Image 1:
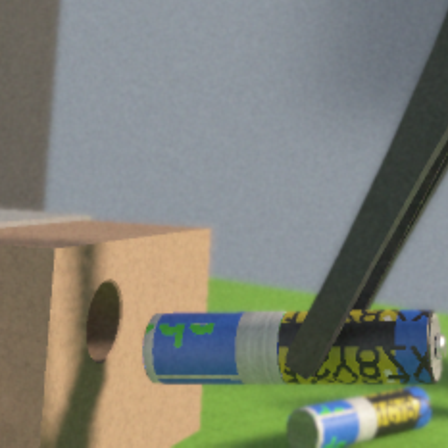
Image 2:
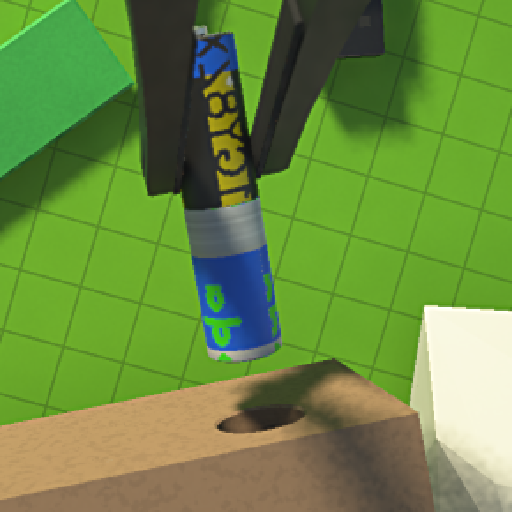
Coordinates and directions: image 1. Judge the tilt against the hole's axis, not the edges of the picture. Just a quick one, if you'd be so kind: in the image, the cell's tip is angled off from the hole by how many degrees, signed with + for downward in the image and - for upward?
+5°

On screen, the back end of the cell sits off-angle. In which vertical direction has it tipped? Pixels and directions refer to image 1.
Up

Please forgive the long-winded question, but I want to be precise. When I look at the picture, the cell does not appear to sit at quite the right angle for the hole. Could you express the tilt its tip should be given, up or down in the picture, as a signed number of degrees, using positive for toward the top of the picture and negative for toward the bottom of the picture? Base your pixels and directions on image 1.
+5°

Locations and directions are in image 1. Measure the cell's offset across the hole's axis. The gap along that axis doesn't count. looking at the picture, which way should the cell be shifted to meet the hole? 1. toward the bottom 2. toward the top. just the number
2

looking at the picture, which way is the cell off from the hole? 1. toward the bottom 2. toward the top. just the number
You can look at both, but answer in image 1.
1
